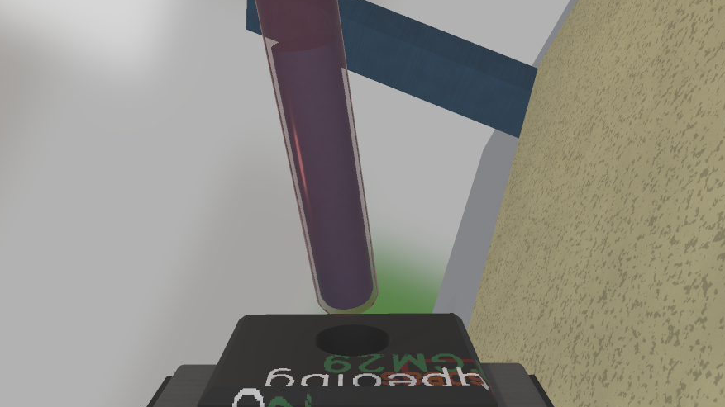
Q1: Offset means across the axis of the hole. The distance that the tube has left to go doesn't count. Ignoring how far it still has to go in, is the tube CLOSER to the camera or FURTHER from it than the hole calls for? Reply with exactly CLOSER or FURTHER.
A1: CLOSER

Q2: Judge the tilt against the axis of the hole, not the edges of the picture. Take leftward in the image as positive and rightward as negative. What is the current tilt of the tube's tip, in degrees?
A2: -7°

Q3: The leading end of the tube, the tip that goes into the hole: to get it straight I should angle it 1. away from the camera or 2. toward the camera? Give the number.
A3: 2

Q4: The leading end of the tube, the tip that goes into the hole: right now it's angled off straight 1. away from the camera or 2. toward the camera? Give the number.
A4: 1
